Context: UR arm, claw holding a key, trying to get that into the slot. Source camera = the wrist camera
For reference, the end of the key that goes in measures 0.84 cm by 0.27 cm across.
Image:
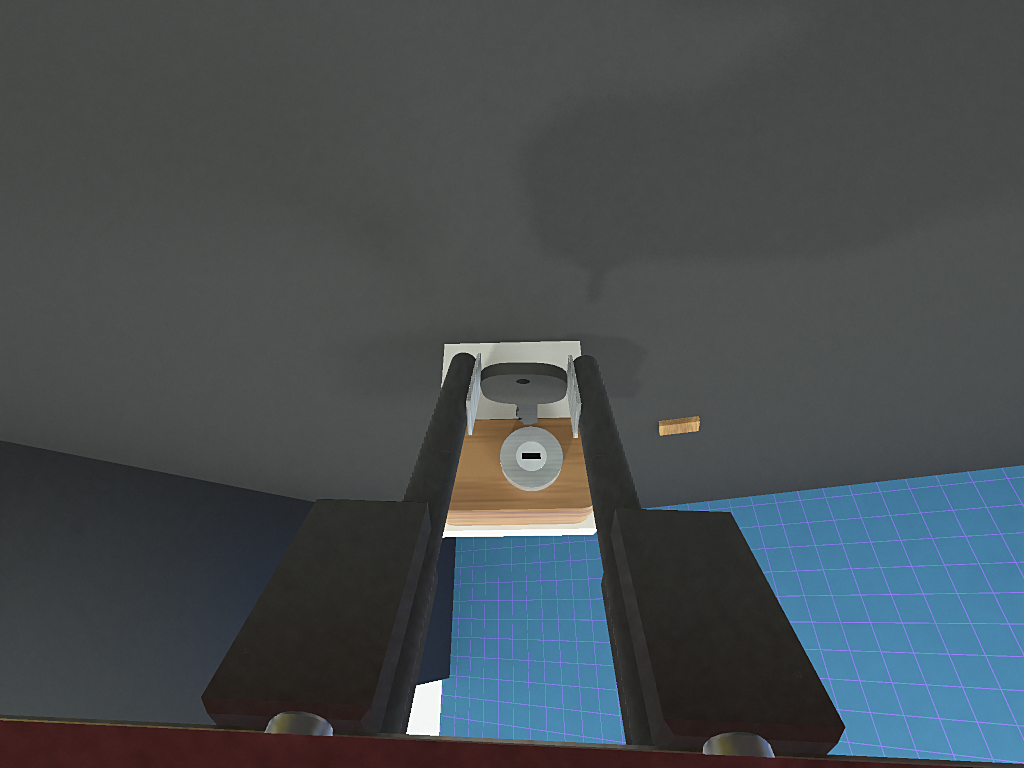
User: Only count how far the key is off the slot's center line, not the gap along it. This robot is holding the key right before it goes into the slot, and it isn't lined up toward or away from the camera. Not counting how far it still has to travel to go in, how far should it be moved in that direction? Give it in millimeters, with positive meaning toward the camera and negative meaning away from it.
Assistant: +3 mm
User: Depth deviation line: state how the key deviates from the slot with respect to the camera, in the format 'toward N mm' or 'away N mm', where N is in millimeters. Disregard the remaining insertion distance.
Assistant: away 3 mm
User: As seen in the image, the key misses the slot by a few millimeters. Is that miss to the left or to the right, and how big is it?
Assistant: To the left, 2 mm
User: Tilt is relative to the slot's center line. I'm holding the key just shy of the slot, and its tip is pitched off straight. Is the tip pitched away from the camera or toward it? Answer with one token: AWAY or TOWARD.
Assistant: AWAY
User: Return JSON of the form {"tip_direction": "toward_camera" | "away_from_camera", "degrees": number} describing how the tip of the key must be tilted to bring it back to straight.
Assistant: {"tip_direction": "toward_camera", "degrees": 7}
